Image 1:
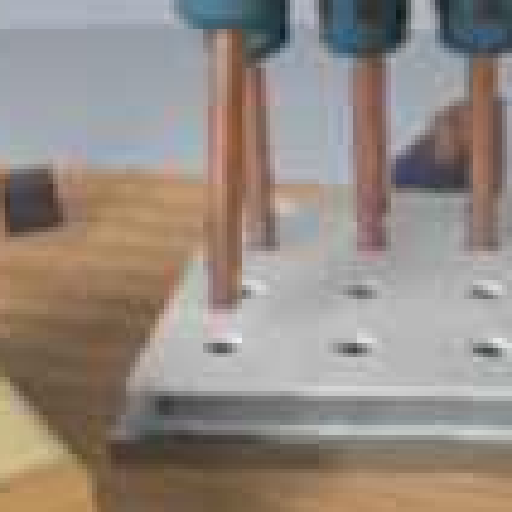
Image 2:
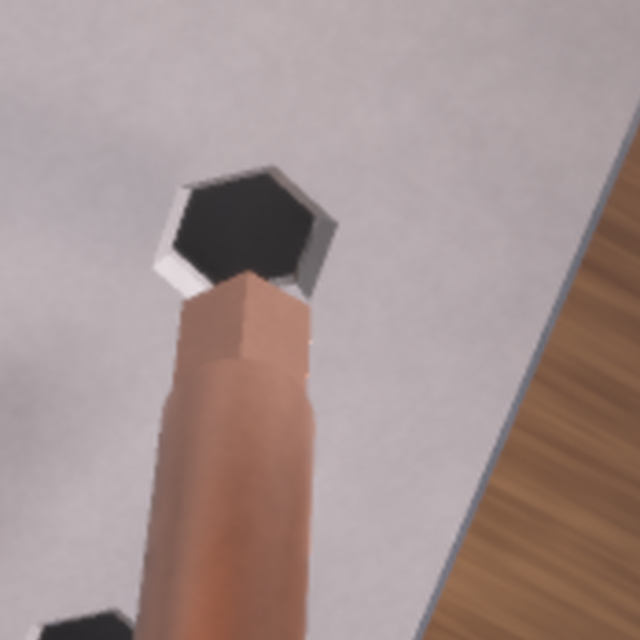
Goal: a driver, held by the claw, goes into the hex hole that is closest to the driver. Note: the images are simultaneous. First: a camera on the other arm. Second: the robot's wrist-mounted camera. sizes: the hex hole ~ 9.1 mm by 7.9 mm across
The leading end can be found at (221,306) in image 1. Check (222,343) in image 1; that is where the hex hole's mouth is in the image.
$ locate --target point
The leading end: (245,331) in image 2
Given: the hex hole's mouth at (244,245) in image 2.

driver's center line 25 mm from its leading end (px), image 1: (224,207)
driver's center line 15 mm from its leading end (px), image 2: (233,475)
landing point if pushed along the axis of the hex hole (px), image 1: (225,344)
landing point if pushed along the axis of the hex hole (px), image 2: (235,238)
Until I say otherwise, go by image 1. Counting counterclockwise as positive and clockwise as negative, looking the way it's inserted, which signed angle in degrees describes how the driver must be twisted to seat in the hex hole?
-15.3°
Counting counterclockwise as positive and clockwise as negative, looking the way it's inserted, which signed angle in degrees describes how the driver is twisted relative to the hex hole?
15.3°
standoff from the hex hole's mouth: 10.2 mm
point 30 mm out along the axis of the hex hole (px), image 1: (212,227)
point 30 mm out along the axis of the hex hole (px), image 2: (279,545)
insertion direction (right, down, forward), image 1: [0.07, 0.87, 0.49]
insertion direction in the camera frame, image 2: [0.03, -0.55, 0.83]
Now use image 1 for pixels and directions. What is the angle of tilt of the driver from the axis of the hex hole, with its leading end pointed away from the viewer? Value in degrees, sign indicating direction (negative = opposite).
1.7
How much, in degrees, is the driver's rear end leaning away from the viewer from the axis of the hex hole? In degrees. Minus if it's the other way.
-1.7
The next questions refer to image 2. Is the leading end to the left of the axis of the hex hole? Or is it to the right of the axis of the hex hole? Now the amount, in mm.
0.5 mm left
